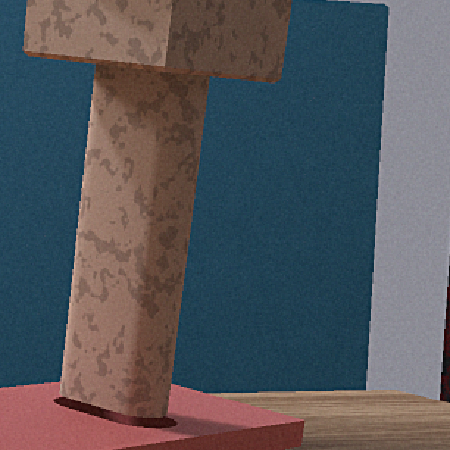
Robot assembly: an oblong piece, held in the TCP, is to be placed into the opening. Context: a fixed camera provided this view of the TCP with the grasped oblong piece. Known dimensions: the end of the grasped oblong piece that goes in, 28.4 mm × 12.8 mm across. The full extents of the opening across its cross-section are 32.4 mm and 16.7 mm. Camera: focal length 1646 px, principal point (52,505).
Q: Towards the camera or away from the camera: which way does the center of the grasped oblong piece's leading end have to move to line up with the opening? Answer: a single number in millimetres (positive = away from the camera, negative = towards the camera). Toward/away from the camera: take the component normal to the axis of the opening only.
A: 1.1
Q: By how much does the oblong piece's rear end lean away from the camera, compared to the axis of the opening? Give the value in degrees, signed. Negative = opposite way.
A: 0
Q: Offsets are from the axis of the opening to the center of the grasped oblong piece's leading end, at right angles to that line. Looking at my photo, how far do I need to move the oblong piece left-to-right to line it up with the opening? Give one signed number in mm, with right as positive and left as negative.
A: +0.8 mm
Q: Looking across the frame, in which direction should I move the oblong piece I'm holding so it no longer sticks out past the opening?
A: To the right.
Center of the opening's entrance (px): (114,411)
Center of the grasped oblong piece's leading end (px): (112,403)
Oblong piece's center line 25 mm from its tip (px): (125,294)
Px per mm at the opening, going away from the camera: 0.9
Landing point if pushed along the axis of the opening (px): (111,412)
